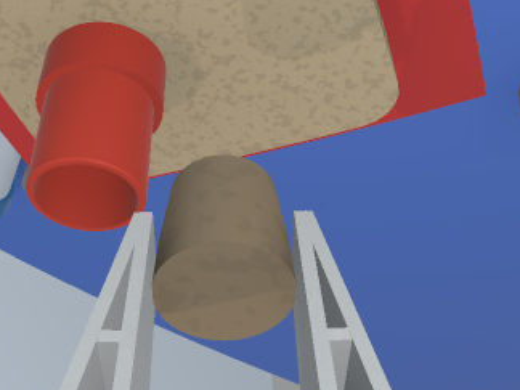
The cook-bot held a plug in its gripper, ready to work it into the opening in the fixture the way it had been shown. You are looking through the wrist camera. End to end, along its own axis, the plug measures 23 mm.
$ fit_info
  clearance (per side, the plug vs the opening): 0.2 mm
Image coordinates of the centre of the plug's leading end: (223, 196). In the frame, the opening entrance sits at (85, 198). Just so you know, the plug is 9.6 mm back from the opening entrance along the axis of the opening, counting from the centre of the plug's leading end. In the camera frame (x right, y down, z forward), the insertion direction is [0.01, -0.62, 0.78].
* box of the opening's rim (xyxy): [33, 164, 138, 228]
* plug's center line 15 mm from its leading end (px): (223, 257)
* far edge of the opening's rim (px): (86, 227)
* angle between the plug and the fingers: 0.0 degrees
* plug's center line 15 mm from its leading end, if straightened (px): (223, 271)
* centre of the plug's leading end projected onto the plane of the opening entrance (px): (223, 153)
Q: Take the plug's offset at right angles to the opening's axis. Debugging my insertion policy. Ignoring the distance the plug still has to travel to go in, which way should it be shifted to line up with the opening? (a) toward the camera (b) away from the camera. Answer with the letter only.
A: b
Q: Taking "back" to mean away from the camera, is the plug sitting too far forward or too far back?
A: too far forward
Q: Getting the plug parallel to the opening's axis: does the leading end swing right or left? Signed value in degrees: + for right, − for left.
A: -1.2
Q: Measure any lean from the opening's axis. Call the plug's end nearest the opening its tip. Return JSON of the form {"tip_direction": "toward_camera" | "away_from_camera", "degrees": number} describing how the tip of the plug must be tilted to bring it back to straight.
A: {"tip_direction": "toward_camera", "degrees": 13.8}
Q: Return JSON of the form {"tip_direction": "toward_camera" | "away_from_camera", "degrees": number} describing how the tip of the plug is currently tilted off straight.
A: {"tip_direction": "away_from_camera", "degrees": 13.8}
